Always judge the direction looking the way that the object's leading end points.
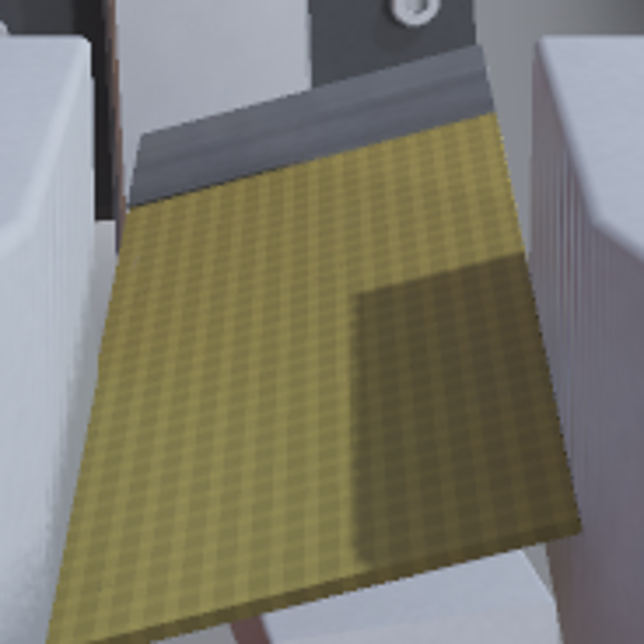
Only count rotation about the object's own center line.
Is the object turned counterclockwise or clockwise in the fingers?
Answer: Counterclockwise
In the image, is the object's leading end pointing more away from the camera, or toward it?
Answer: Away
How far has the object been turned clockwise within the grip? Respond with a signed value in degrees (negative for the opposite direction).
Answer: -16
